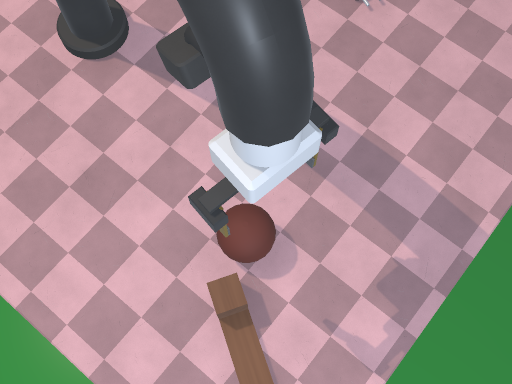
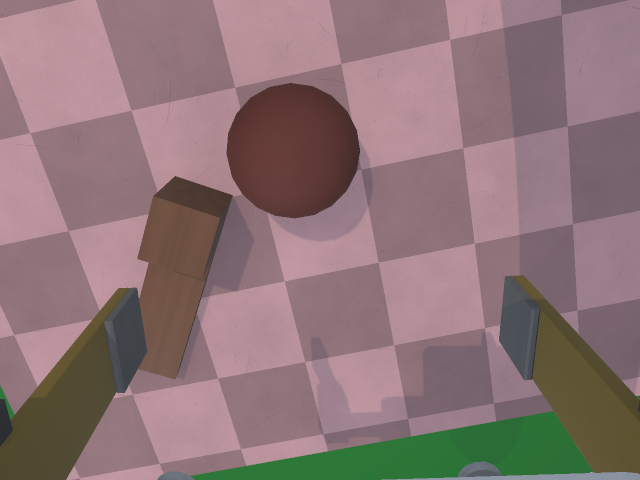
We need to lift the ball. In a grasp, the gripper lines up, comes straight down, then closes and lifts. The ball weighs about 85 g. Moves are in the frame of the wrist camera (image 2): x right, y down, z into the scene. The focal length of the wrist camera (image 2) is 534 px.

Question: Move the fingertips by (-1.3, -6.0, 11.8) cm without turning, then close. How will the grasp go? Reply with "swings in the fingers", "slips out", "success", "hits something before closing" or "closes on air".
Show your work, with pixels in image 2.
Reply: Open fingertips: (196, 157) and (389, 151)
Their height above the table: 4.0 cm
Way in: clear.
The fingers overlap it by 2.5 cm from their tips.
Width at the pads: 6.2 cm
Once gripped, the pads press on it about 10° from head-on.
Weight: about 85 g
Center of mass: (293, 151), 0.1 cm horizontally from the middle of where it's gripped
The pads can hold that.
Answer: success

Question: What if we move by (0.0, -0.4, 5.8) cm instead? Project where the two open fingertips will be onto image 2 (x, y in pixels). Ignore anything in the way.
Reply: (195, 285) and (447, 277)

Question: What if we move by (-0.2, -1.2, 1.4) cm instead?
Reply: (152, 268) and (478, 258)
